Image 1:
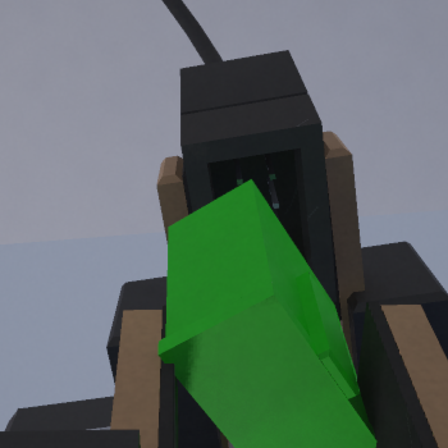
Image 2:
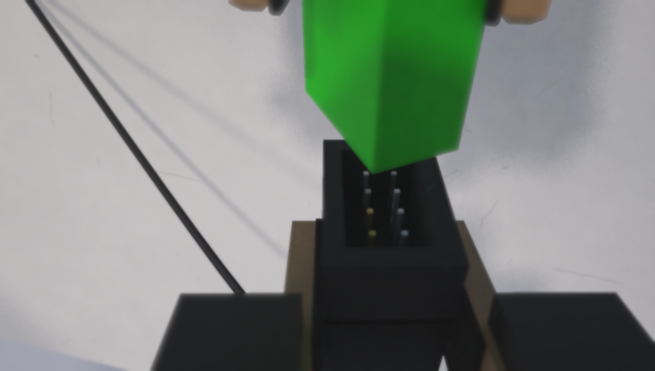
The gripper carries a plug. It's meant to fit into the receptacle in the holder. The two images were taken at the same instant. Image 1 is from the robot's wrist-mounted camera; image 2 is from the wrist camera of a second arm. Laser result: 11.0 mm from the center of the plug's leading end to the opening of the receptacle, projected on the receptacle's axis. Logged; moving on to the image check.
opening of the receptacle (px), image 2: (384, 192)
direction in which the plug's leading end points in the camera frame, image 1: [0.01, -0.50, 0.86]
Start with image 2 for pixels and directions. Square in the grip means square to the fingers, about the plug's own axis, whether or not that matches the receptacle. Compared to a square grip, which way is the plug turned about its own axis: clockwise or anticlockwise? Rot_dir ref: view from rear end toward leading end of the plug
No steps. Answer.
anticlockwise
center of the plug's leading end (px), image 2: (374, 119)
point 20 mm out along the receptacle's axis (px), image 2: (398, 55)
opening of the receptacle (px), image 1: (263, 227)
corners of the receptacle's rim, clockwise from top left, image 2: (341, 149), (415, 149), (440, 247), (345, 247)
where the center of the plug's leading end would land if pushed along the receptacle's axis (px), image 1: (246, 222)
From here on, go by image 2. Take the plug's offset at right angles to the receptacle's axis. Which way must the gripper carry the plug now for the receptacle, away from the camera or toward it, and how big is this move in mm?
Toward the camera, 0.9 mm.
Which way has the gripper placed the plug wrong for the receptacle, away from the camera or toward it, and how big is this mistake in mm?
Away from the camera, 0.9 mm.
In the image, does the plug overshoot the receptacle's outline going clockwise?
No.
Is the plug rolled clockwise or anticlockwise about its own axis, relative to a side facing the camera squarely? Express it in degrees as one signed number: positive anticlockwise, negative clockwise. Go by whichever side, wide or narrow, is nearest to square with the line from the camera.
+29.9
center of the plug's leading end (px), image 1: (253, 265)
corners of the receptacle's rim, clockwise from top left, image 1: (206, 163), (300, 148), (314, 287), (229, 299)
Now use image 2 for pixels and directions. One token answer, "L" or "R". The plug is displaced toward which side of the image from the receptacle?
L
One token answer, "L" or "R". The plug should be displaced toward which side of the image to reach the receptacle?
R
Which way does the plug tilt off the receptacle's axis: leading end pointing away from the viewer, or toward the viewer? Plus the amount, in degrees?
0.0°
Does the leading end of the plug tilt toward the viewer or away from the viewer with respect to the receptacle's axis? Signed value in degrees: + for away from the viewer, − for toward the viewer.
0.0
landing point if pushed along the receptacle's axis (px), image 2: (369, 187)
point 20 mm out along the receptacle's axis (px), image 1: (280, 315)
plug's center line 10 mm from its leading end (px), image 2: (379, 42)
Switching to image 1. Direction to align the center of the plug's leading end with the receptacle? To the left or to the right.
right
